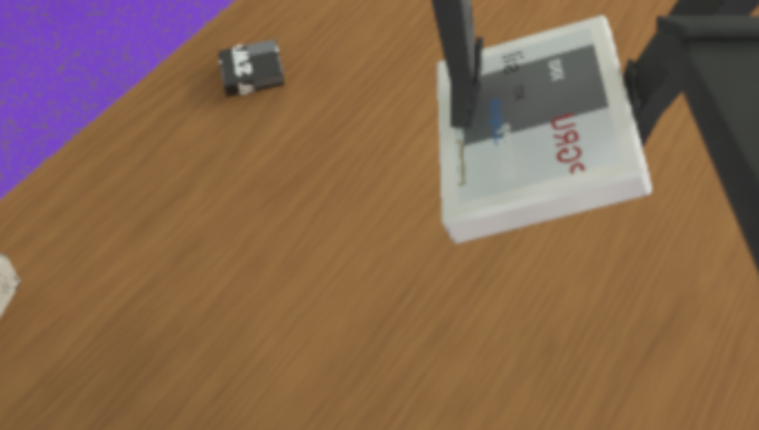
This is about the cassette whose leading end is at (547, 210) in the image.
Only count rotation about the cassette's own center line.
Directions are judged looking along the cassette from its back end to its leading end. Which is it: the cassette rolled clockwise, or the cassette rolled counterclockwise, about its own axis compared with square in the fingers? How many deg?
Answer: clockwise, 27°
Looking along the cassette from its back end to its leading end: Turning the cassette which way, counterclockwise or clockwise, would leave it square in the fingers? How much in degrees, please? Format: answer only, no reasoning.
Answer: counterclockwise, 27°
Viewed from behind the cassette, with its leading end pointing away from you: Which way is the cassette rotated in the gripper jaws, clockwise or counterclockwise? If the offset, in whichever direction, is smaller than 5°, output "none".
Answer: clockwise
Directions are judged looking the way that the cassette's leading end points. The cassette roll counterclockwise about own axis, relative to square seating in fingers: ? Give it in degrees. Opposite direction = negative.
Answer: -27
